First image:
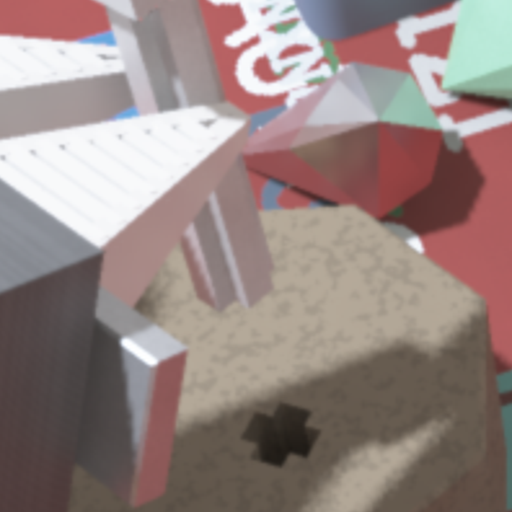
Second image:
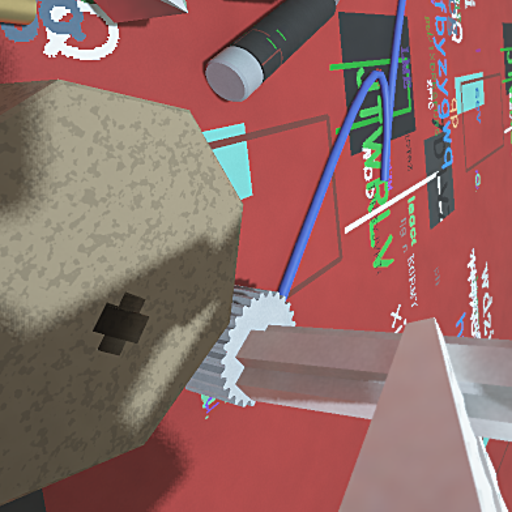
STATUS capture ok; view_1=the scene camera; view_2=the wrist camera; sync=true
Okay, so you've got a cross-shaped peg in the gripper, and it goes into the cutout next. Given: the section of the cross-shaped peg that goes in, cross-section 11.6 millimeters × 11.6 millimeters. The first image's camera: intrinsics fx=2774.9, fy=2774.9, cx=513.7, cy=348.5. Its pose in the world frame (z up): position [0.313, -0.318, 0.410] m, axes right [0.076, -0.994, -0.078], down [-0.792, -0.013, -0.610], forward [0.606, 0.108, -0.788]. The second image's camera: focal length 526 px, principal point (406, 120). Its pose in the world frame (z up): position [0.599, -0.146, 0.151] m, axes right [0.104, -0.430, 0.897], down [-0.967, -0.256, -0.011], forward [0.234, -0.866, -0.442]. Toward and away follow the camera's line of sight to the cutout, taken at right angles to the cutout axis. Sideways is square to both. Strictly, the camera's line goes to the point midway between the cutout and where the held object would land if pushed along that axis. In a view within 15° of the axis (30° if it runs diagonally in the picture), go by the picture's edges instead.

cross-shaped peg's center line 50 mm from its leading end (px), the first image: (159, 30)
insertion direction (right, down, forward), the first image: [0.08, 0.61, 0.79]
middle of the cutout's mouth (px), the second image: (122, 323)
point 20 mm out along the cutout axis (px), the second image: (187, 339)
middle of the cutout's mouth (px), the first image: (281, 434)
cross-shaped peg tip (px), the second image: (260, 361)
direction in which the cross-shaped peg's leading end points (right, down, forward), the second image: [-0.87, 0.14, 0.48]
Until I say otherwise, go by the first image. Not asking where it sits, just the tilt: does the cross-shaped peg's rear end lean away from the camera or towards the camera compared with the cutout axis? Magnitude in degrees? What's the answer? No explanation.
away, 8°
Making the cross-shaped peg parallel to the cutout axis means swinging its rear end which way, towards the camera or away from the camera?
towards
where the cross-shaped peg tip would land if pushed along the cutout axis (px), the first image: (274, 436)
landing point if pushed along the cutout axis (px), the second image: (117, 325)
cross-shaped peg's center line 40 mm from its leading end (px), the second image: (459, 383)
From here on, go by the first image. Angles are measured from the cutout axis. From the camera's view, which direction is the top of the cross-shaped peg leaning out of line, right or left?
Left
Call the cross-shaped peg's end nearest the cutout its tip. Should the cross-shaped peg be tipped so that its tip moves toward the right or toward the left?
Its tip should move toward the left.
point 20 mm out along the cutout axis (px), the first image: (262, 360)
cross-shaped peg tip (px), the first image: (236, 283)
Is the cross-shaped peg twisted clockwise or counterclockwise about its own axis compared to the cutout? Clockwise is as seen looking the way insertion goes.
clockwise
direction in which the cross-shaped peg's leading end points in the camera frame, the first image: [0.14, 0.70, 0.70]
